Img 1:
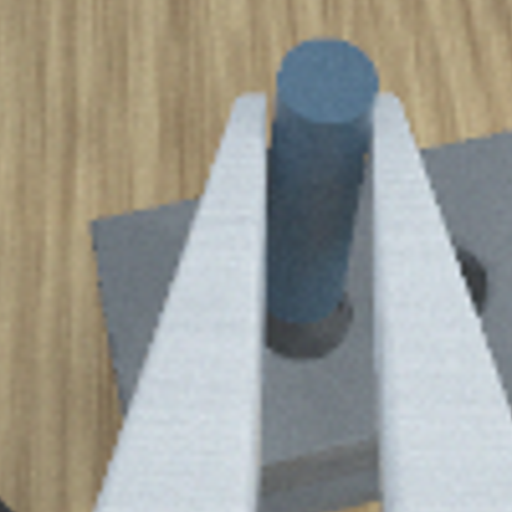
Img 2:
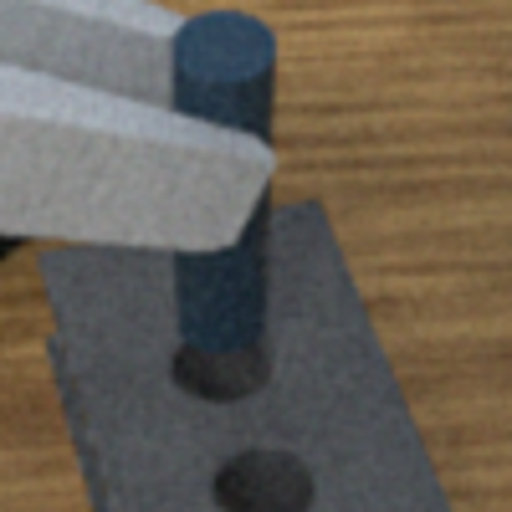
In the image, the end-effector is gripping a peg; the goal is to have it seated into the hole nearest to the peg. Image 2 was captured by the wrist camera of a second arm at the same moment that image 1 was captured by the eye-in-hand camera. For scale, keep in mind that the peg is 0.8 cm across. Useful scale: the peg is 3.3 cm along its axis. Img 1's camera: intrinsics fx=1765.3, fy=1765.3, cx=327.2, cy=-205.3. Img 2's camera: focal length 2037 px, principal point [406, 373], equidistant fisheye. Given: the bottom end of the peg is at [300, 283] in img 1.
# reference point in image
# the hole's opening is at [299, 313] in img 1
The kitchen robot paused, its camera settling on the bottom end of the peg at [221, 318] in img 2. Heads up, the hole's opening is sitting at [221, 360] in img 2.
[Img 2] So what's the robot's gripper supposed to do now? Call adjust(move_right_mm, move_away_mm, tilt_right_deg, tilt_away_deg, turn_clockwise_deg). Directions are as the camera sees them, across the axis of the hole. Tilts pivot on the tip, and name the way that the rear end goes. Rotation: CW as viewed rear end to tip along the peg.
adjust(0.0, 0.0, 0, 3, 0)
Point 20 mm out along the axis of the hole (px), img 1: [302, 202]
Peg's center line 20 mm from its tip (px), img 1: [316, 167]
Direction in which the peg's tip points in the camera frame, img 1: [-0.08, 0.68, 0.73]
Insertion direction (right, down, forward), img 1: [-0.02, 0.69, 0.73]
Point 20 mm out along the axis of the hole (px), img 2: [223, 203]
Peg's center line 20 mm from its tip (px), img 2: [222, 162]
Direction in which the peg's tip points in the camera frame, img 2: [-0.08, 0.60, 0.80]
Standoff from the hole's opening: 5.8 mm
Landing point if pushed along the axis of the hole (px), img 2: [221, 360]
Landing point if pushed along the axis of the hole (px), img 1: [300, 313]

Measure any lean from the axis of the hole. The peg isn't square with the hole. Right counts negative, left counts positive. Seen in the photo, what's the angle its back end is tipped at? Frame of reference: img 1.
-3°

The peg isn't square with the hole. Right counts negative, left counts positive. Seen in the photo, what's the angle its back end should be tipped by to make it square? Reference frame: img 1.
3°
